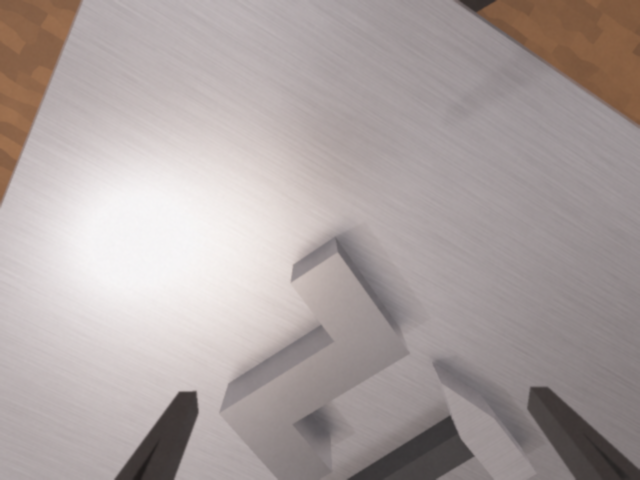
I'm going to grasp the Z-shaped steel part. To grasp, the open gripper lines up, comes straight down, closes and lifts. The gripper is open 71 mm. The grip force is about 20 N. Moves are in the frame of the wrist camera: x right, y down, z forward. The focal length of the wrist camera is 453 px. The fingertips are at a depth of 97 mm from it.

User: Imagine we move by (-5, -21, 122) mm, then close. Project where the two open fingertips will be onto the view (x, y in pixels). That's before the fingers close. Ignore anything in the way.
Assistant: (255, 268) and (402, 266)

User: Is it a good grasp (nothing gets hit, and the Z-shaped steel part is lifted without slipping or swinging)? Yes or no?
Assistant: No
